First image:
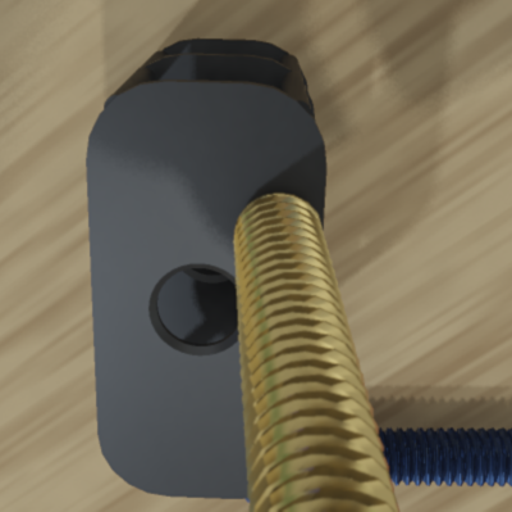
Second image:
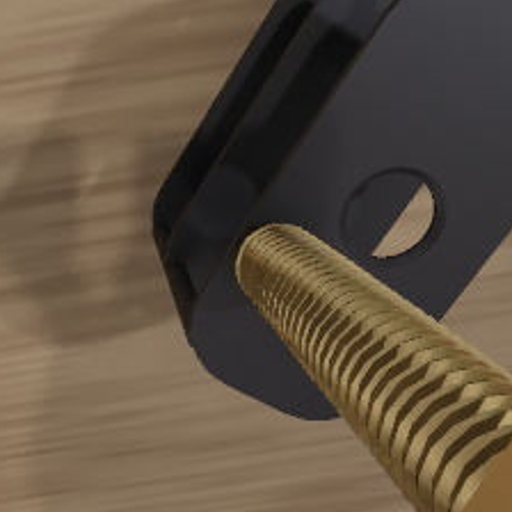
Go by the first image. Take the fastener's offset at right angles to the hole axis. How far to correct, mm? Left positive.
12.9 mm
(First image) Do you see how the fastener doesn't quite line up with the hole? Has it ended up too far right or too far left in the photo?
It's ended up too far right.
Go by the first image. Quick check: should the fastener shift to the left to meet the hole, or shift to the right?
It should shift to the left.
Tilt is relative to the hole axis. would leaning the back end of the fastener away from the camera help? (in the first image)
no
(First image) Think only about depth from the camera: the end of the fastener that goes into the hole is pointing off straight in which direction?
Toward the camera
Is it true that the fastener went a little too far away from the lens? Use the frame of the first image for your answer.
No
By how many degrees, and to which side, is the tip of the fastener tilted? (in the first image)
4° to the left
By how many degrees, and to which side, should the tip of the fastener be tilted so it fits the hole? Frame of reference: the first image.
4° to the right
